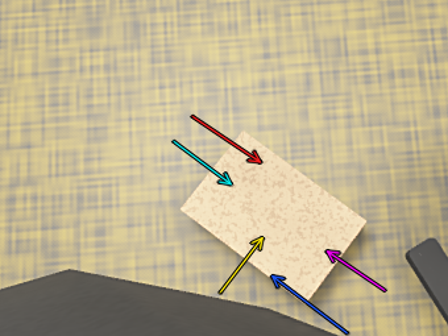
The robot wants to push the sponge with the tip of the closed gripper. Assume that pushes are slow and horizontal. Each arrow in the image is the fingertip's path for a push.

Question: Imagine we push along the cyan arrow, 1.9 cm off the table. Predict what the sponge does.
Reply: It slides along with almost no turn.
